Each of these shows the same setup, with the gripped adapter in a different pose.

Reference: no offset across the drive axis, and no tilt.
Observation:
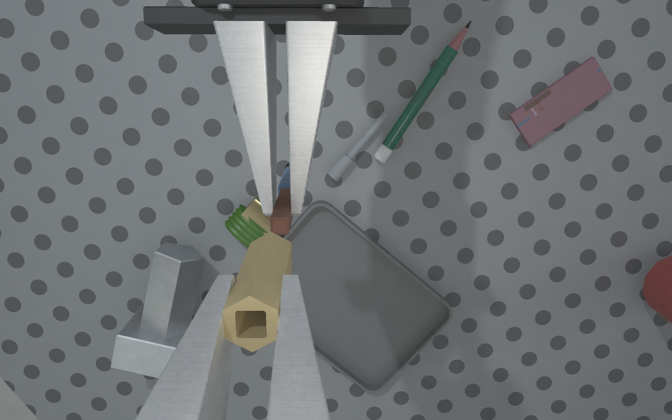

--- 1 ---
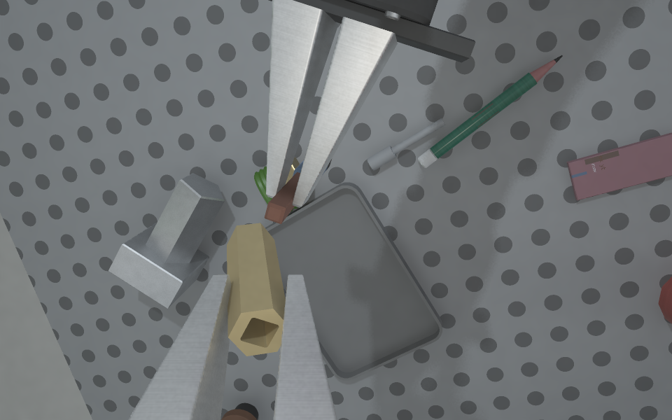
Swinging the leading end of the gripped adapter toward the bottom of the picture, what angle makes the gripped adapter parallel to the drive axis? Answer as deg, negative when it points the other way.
6

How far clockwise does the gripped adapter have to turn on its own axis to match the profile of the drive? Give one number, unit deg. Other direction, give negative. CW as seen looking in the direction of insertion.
-12
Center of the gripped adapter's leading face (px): (250, 241)
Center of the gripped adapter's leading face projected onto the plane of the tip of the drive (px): (274, 214)
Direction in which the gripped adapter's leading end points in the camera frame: [-0.19, -0.42, 0.89]

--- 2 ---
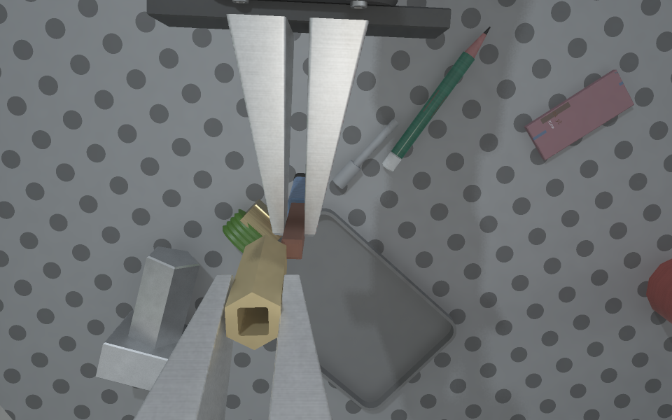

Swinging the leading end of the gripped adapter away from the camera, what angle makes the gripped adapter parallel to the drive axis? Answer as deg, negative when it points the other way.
-3

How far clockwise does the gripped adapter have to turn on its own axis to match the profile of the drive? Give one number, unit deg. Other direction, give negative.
2
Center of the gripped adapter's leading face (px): (266, 256)
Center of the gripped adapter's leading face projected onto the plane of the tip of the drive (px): (267, 253)
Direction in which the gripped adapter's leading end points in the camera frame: [-0.06, -0.25, 0.97]

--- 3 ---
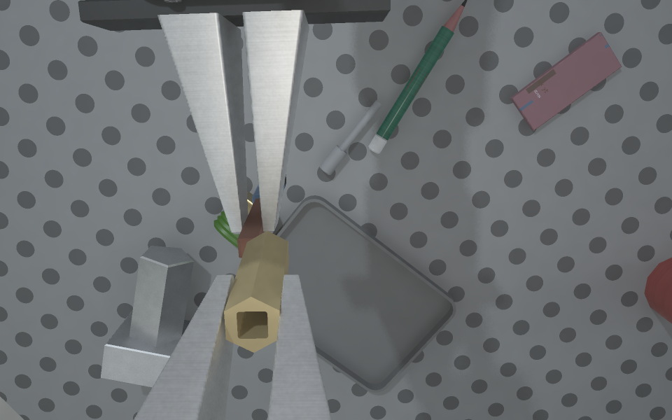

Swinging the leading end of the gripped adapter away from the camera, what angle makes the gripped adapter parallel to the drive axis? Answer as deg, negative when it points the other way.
-2

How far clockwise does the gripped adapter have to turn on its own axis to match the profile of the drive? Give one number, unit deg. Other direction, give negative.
-2
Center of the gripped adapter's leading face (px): (268, 252)
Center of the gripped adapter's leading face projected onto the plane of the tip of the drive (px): (268, 250)
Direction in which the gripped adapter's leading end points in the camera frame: [-0.04, -0.30, 0.95]

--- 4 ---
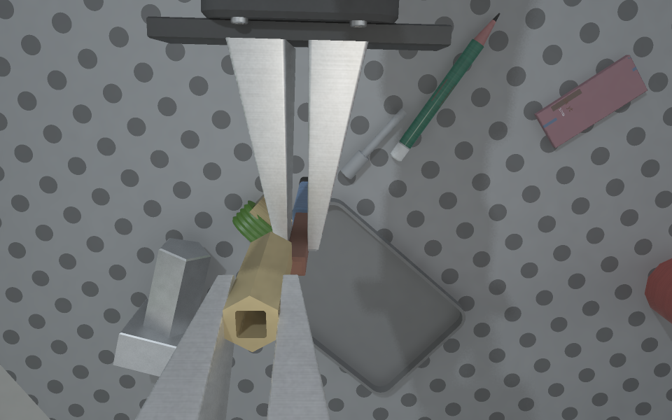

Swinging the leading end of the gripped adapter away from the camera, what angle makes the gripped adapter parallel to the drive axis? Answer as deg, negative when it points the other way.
-3

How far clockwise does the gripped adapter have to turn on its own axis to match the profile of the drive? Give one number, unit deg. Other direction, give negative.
1
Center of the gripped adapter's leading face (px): (271, 253)
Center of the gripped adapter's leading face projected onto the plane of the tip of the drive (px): (273, 248)
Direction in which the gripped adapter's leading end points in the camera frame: [-0.01, -0.29, 0.96]

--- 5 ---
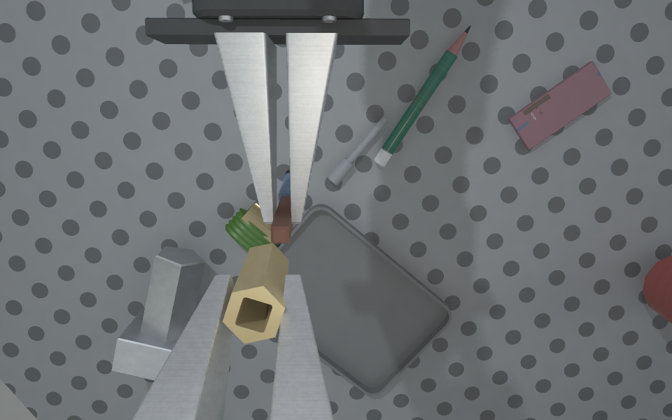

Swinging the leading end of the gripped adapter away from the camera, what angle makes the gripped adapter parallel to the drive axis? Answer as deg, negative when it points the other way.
-8

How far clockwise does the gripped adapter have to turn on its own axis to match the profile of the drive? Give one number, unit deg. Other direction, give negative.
-19
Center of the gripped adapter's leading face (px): (265, 264)
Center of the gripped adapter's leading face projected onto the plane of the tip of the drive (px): (274, 235)
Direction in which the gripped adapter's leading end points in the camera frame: [-0.07, -0.16, 0.98]

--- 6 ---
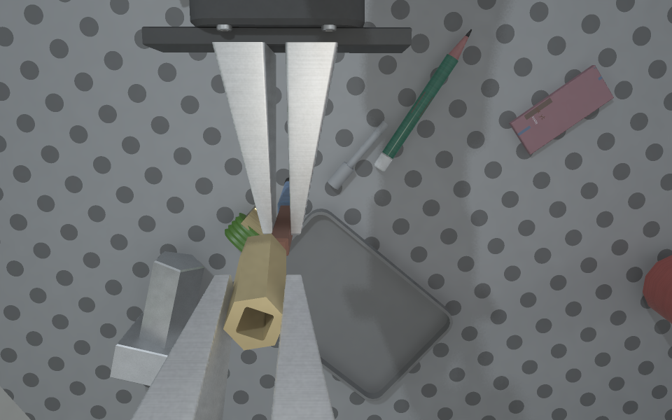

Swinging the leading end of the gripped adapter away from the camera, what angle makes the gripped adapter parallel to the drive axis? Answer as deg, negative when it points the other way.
-2

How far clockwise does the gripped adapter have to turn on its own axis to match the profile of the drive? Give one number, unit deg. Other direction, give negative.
-23
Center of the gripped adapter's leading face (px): (262, 253)
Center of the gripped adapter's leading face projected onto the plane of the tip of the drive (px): (270, 230)
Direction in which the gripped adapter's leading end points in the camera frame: [-0.09, -0.28, 0.95]

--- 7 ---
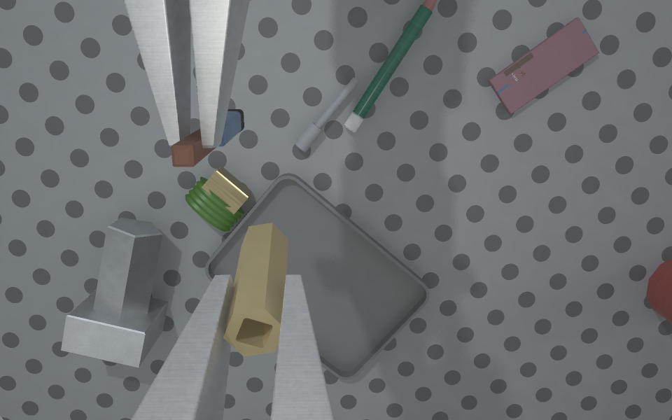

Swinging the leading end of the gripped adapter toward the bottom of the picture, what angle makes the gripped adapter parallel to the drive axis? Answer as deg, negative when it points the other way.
8

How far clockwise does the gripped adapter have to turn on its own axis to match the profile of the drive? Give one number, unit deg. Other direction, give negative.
-22
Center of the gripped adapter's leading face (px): (264, 242)
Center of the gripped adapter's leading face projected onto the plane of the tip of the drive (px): (266, 237)
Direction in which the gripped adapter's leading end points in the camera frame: [-0.07, -0.42, 0.90]
